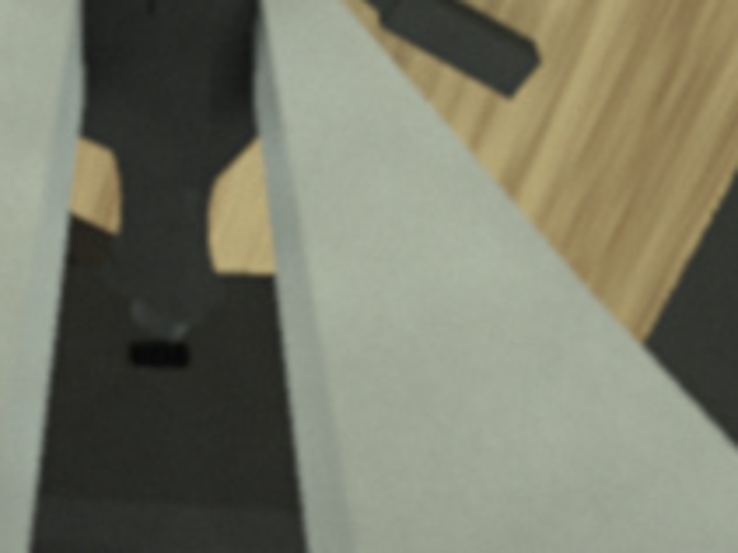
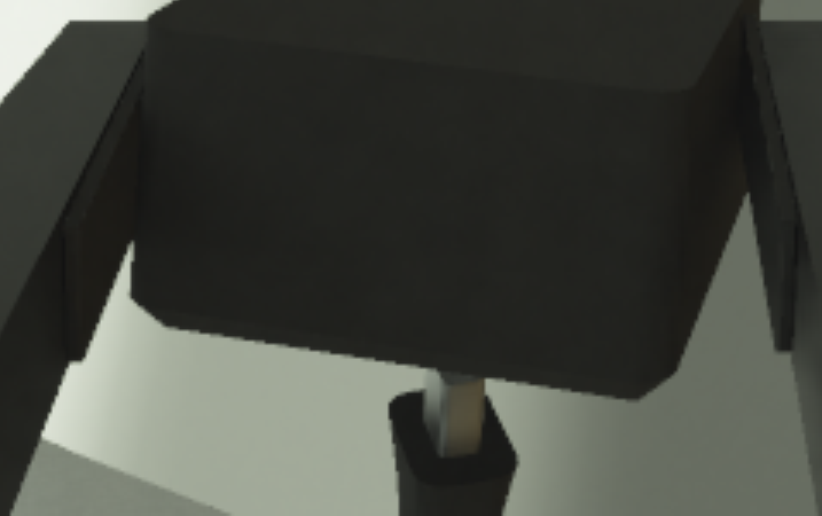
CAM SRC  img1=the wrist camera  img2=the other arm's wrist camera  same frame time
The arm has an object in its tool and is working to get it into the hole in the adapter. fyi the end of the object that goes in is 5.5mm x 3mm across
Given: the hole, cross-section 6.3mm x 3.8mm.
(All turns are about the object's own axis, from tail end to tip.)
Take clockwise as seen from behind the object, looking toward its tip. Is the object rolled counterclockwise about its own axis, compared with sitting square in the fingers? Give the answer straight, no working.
No
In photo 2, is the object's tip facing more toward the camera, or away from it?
Toward
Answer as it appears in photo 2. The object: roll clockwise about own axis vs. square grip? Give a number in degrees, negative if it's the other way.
-32
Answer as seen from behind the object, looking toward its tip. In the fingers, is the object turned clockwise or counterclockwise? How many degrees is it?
Clockwise, 32 degrees
